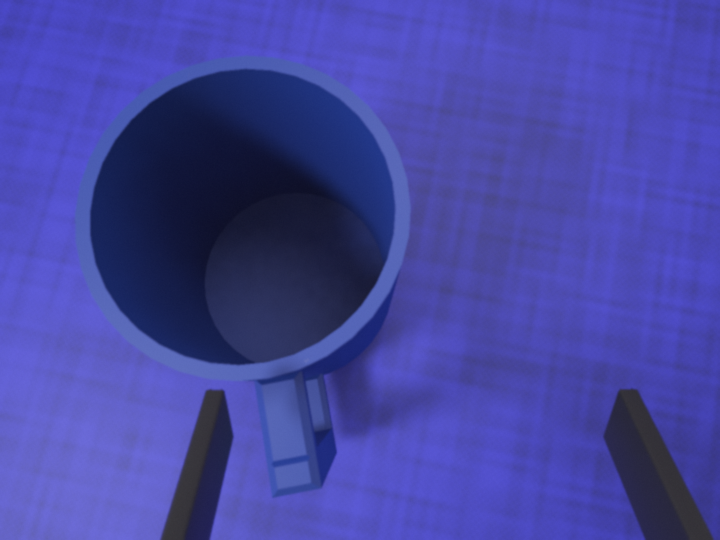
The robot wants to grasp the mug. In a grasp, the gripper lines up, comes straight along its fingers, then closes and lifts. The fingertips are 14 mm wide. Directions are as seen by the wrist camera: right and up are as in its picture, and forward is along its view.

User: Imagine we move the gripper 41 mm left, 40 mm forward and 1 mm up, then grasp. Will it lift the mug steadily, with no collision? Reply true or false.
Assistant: true
